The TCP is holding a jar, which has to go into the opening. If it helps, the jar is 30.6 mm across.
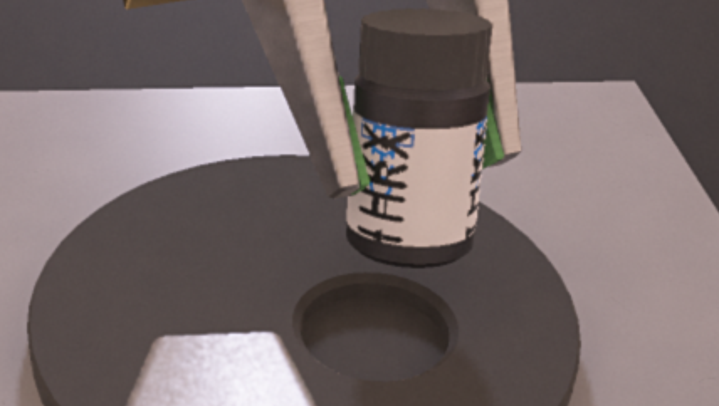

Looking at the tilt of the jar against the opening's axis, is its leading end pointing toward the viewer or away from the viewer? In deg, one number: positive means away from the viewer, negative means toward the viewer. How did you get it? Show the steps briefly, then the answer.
If it were straight, the jar would be seen about 53° from end-on
It's seen about 67° from end-on
Its upper end leans 67 - 53 = 14° away from the viewer, so its leading end points toward the viewer
So: -14

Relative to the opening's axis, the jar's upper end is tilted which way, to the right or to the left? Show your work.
Leading end at (408, 245)
50 mm back along its center line: (424, 42)
If it were straight, that would be at (430, 61)
The difference has a component of 7.3 px to the left
At about 4.59 px/mm, that's 7.3 / 4.59 = 1.6 mm
Its upper end leans asin(1.6 / 50) = 2° that way, so its leading end points to the right
So: left

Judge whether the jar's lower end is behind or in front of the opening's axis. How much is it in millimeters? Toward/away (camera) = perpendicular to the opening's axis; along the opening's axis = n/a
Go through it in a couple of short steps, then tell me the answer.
Leading end at (408, 245), opening at (374, 323)
Gap along the axis ≈ 14.9 mm
Pushed straight in, it lands at (403, 293)
Its miss has a component of 33.5 px away from the viewer
Scale that way ≈ 2.58 px/mm
Offset = 33.5 / 2.58 = 13.0 mm
So: 13.0 mm behind
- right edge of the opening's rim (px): (450, 332)
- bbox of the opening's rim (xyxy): [300, 277, 450, 374]
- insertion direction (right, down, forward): [0.01, 0.79, 0.61]
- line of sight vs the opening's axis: 49 degrees
